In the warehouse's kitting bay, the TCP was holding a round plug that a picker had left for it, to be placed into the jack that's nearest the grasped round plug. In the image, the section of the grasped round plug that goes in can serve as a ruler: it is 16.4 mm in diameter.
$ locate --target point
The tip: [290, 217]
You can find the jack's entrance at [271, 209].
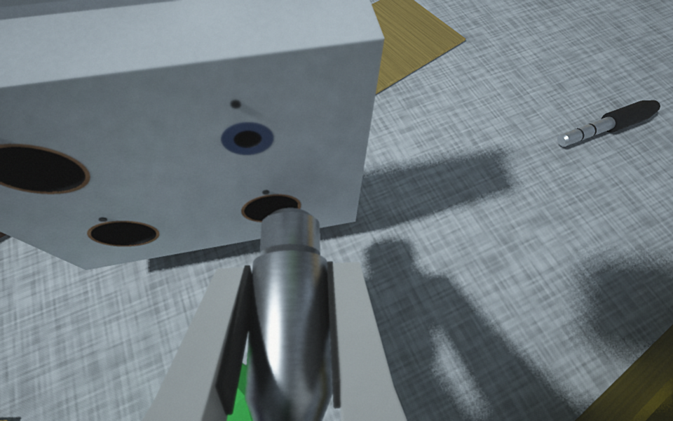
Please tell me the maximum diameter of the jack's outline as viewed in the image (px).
55 px
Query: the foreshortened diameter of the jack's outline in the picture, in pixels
25 px
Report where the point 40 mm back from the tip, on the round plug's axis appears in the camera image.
[289, 369]
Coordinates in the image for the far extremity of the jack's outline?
[273, 220]
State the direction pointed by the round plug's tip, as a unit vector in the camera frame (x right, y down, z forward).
[-0.05, -0.89, 0.46]
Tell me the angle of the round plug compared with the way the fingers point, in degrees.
29.3 degrees
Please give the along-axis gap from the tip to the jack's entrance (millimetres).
7.7 mm
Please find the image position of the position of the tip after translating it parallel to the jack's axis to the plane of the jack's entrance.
[287, 194]
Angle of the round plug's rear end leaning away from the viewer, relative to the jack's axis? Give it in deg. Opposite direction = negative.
-0.9
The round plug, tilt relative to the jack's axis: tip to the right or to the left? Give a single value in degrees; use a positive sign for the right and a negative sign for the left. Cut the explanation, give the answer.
8.6
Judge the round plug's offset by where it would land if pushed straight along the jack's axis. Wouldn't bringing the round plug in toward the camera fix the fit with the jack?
No
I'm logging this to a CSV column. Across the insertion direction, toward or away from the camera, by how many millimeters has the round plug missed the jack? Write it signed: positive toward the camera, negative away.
8.1
